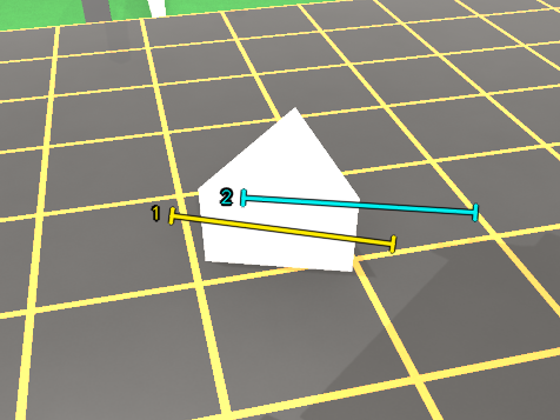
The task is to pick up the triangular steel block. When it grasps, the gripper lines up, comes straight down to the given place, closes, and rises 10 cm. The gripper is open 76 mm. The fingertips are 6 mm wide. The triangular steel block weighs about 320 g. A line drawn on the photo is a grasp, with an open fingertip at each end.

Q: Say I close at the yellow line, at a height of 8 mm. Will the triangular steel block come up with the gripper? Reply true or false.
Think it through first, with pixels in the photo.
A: Open fingertips: (171, 215) and (392, 244)
Way in: clear.
The fingers overlap it by 21 mm from their tips.
Width at the pads: 43 mm
Once gripped, the pads press on it about 25° from head-on.
Weight: about 320 g
Center of mass: (284, 197), 10 mm horizontally from the middle of where it's gripped
The pads can hold that.
Answer: true
